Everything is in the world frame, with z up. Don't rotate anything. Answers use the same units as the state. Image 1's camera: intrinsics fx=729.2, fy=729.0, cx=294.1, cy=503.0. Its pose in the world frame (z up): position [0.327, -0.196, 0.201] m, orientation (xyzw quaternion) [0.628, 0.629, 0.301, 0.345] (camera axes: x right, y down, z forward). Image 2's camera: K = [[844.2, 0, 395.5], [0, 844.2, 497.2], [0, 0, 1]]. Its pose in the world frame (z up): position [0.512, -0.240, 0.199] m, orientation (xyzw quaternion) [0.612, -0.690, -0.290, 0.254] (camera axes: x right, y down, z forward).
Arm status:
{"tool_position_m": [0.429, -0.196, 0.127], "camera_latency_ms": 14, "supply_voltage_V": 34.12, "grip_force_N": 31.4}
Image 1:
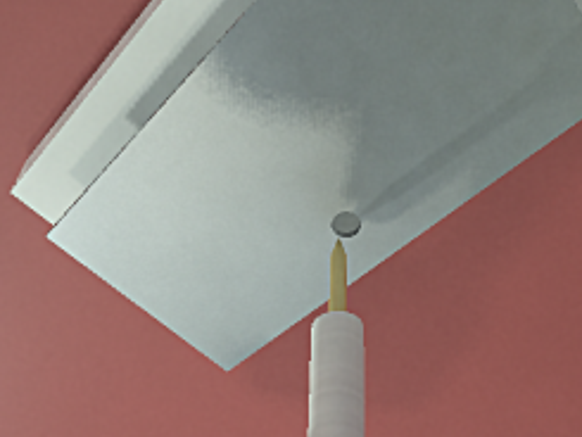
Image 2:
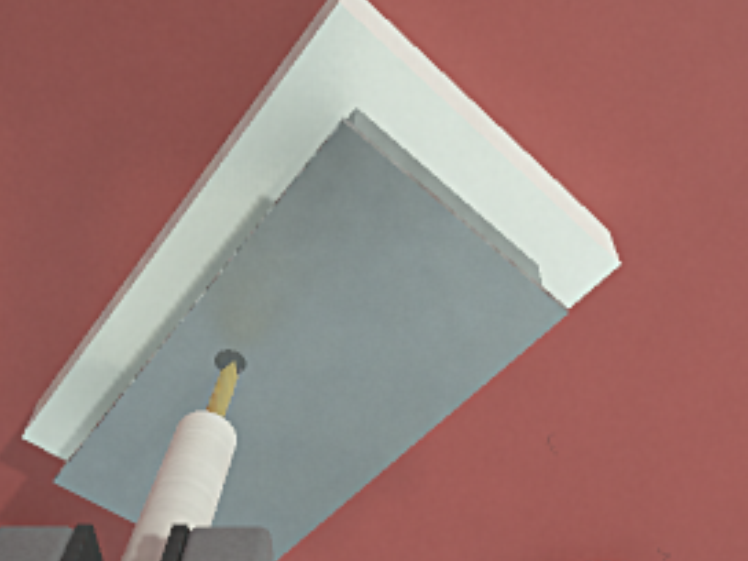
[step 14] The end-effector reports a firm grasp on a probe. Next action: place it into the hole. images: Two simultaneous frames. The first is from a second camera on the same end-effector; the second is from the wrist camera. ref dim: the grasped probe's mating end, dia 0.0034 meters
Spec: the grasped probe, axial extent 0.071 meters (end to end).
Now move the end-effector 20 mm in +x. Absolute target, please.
[0.449, -0.196, 0.127]
